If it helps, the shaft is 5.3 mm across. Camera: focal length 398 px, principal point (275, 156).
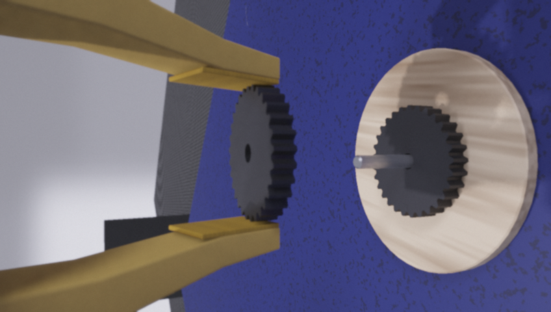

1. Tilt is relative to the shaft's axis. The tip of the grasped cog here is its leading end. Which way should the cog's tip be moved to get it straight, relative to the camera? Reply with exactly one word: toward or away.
away
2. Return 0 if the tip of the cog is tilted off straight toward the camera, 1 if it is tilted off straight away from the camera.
0
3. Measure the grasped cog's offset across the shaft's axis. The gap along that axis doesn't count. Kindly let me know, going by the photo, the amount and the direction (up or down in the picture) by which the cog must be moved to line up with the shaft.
Down, 3.4 mm
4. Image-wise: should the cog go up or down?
Down
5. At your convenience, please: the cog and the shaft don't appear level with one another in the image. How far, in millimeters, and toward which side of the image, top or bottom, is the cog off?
Toward the top, 3.4 mm
